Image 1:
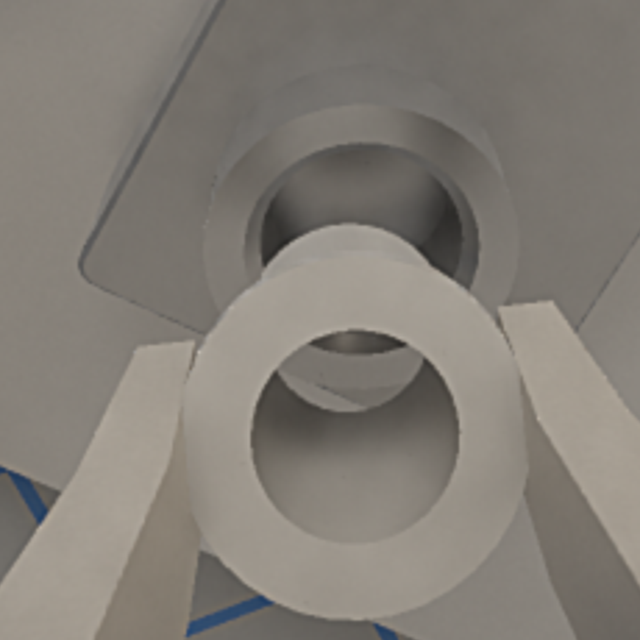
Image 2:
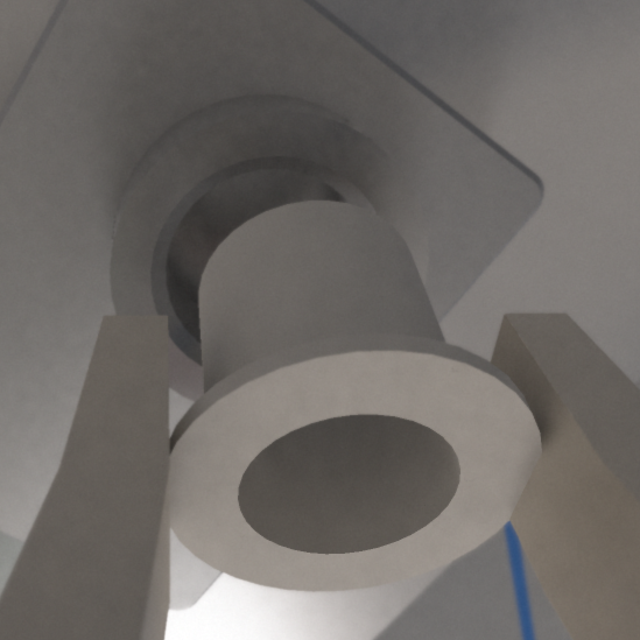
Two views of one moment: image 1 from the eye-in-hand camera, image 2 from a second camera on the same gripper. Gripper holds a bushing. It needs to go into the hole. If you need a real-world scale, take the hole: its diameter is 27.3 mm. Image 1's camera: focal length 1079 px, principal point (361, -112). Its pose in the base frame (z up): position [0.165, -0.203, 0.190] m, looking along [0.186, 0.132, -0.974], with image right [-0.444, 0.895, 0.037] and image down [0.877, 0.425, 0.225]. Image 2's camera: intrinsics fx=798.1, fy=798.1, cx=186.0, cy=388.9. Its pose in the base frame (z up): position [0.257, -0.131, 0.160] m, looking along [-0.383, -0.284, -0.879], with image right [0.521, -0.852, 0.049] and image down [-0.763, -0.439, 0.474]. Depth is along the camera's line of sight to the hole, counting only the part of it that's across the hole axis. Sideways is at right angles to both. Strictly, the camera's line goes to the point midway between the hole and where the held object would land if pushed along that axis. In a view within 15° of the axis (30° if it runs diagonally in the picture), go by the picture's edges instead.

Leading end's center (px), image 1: (348, 328)
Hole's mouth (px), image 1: (362, 251)
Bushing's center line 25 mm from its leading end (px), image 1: (354, 418)
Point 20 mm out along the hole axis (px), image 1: (368, 348)
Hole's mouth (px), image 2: (269, 277)
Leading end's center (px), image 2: (306, 295)
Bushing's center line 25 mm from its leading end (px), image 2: (341, 458)
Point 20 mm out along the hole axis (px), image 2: (295, 341)
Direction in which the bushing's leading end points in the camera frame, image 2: [-0.02, -0.70, 0.72]
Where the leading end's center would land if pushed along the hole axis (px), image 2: (288, 259)
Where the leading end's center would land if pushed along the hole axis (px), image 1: (346, 269)
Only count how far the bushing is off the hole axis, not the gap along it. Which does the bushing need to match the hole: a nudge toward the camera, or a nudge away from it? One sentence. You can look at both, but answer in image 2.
It needs a nudge away from the camera.
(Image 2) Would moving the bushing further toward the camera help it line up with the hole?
No
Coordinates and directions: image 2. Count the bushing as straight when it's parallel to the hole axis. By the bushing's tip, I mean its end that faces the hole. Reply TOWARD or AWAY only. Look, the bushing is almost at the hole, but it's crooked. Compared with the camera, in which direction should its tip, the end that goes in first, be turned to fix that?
AWAY
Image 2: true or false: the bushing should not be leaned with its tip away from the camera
false
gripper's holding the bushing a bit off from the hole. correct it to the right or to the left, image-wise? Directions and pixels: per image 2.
to the left
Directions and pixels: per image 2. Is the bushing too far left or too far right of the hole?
right
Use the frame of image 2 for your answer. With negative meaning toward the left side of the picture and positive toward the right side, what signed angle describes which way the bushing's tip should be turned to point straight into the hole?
-8°
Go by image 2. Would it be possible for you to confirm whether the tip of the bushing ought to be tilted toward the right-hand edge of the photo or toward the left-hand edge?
It ought to be tilted toward the left-hand edge.
